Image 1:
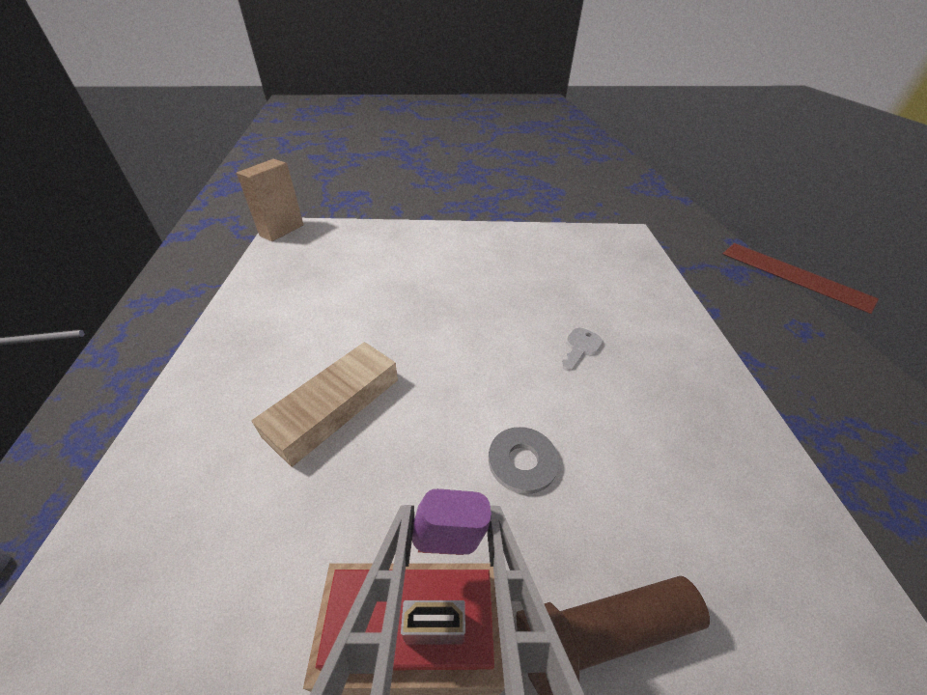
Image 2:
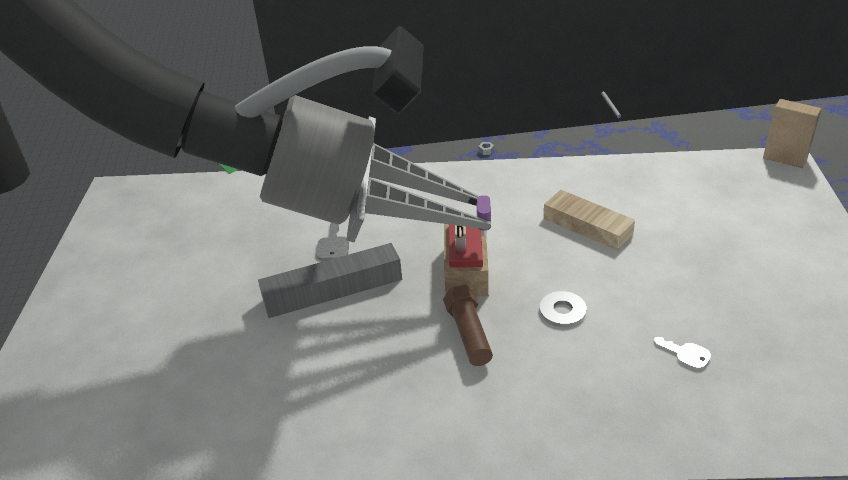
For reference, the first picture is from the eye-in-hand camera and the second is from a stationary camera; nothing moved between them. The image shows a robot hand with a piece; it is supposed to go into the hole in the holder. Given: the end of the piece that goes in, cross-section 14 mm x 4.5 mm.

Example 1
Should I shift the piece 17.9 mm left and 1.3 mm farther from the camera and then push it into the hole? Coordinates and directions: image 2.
Not yet. Tilt the piece's top 9 degrees farther from the camera, pivoting on its tip. Then make that move, and push it straight in.
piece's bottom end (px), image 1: (440,546)
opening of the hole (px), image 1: (433,617)
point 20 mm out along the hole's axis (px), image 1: (431,598)
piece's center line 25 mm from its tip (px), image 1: (455,512)
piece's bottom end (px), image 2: (483,229)
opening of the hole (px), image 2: (460,231)
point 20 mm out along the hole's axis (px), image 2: (459,210)
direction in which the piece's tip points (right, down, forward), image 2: [0.05, 0.66, 0.75]
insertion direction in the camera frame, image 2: [0.06, 0.77, 0.63]
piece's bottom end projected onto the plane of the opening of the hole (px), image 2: (483,231)
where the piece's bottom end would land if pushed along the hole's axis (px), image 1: (440,549)

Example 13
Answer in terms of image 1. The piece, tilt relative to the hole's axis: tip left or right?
left

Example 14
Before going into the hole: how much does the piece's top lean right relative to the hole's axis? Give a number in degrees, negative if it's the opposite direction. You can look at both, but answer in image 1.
+9

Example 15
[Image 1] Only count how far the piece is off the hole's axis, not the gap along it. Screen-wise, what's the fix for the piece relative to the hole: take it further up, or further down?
Take it further down on the screen.

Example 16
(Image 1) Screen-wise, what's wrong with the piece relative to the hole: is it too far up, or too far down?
It's too far up on the screen.
